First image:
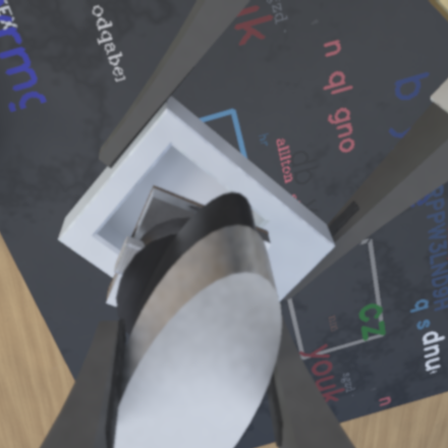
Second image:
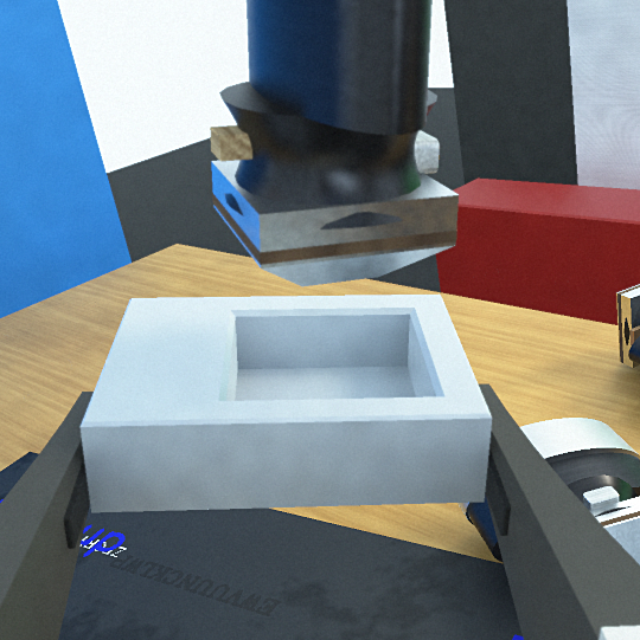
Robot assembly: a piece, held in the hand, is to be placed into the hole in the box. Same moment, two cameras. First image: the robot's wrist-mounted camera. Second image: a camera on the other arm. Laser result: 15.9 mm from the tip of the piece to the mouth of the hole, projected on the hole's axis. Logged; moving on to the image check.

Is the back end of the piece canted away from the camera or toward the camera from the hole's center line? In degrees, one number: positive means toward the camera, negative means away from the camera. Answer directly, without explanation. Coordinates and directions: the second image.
0
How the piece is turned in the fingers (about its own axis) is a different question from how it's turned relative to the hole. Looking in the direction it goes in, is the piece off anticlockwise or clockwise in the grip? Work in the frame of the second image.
clockwise
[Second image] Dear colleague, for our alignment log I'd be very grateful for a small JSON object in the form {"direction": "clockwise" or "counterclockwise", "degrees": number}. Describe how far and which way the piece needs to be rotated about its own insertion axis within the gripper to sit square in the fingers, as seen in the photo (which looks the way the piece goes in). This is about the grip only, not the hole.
{"direction": "counterclockwise", "degrees": 25}
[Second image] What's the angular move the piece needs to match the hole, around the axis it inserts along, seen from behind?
16 degrees clockwise
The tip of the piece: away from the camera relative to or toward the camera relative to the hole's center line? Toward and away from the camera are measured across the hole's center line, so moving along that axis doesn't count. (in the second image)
Toward
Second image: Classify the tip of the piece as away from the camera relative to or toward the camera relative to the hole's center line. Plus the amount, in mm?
Toward, 2.4 mm
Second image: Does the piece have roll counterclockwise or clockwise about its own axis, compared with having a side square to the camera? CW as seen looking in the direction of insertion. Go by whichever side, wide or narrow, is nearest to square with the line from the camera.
Counterclockwise
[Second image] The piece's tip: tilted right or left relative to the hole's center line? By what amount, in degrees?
0°
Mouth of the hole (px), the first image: (180, 228)
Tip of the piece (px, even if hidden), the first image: (186, 247)
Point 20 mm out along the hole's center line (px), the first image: (180, 259)
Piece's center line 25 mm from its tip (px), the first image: (188, 293)
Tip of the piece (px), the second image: (327, 268)
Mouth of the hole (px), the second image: (327, 349)
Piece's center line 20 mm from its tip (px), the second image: (327, 146)
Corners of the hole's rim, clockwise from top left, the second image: (235, 311), (410, 309), (437, 393), (225, 397)
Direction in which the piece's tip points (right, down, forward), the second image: [-0.01, 0.90, 0.44]
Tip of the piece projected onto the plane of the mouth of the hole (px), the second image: (327, 355)
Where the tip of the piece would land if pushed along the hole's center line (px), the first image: (186, 222)
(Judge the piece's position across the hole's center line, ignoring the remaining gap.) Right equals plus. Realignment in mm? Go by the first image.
-1.6 mm
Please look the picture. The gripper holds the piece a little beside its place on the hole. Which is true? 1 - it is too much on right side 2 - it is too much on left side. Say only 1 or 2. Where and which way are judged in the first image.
1
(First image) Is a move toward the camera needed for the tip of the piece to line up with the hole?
No
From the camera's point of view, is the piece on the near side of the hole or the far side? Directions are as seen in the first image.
The near side.
